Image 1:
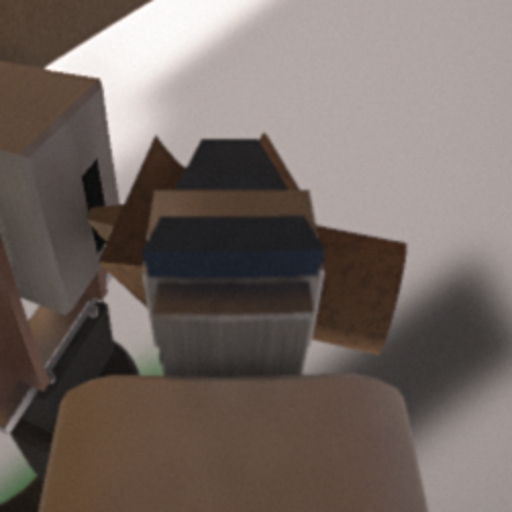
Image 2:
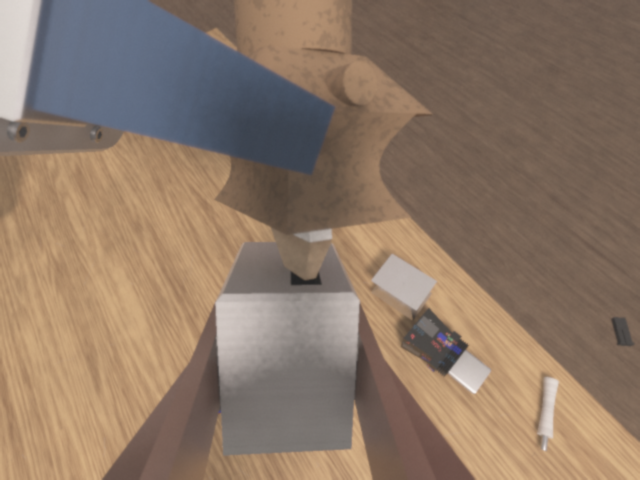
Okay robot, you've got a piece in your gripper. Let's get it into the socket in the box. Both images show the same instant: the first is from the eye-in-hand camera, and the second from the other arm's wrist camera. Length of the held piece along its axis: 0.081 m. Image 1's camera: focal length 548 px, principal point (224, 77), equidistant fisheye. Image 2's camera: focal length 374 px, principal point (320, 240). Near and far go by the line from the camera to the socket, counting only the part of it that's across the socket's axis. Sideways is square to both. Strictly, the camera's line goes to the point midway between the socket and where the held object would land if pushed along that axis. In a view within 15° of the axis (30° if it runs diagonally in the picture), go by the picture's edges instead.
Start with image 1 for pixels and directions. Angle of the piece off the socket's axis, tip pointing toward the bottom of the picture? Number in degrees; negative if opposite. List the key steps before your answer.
Tip at (97, 224)
50 mm back along its center line: (270, 272)
If it were straight, that would be at (272, 267)
The difference has a component of 5.4 px toward the bottom of the picture
At about 3.91 px/mm, that's 5.4 / 3.91 = 1.4 mm
Its rear end leans asin(1.4 / 50) = 2° that way, so its tip points toward the top of the picture
Final answer: -2

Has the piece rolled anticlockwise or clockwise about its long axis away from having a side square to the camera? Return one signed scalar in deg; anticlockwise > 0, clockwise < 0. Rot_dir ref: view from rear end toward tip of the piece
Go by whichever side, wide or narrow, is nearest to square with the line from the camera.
-16

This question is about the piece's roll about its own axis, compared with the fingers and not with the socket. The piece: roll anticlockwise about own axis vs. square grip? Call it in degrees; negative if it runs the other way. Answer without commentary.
25

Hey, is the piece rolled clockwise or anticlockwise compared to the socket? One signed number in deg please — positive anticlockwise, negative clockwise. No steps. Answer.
25

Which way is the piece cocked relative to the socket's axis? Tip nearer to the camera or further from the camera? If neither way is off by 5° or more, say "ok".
ok

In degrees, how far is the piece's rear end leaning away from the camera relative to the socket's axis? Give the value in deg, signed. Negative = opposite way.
-1

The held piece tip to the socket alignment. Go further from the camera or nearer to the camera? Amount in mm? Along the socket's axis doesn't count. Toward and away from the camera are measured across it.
2.1 mm nearer

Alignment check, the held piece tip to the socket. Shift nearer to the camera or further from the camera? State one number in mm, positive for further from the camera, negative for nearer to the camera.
-2.1
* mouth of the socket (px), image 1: (97, 208)
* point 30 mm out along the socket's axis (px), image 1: (198, 234)
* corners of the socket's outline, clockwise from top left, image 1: (97, 157), (111, 235), (97, 254), (81, 176)
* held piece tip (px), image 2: (299, 271)
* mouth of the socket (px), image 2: (304, 268)
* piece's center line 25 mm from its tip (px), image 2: (296, 188)
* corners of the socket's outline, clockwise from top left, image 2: (290, 254), (314, 254), (322, 285), (290, 285)
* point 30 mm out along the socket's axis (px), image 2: (305, 170)
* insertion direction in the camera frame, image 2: [-0.02, 0.97, 0.25]
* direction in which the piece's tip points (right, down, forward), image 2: [0.01, 0.97, 0.25]
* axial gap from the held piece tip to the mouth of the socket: 0.3 mm
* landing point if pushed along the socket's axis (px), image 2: (299, 272)
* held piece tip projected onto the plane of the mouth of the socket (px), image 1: (96, 223)

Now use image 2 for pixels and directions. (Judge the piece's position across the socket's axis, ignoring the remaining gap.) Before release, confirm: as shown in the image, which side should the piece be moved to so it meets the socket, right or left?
Right
